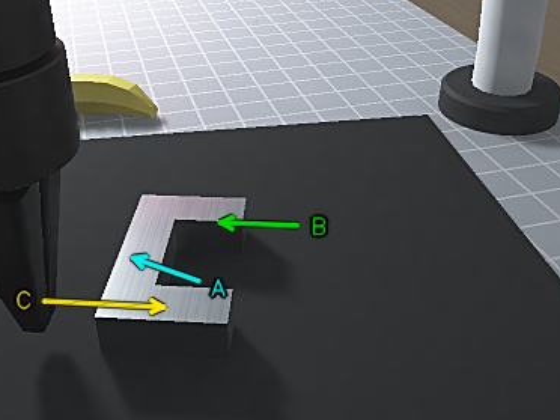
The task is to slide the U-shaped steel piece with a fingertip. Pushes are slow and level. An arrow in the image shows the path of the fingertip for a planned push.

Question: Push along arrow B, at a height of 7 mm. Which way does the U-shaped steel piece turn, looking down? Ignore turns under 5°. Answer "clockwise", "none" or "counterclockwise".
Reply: counterclockwise
